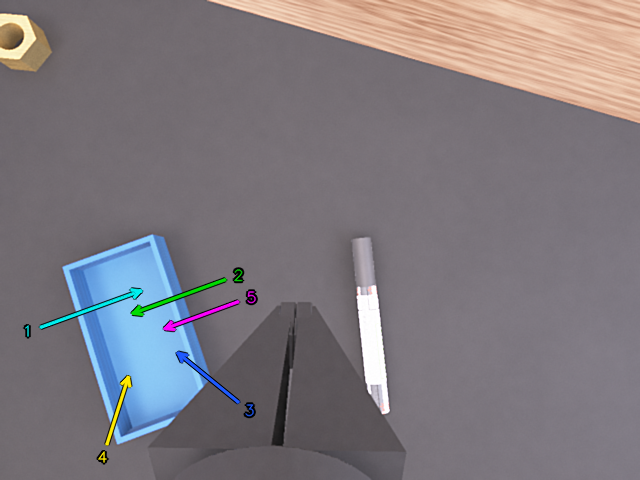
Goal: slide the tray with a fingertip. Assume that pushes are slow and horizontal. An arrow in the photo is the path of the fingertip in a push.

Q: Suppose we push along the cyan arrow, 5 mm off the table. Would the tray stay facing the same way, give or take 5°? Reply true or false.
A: false
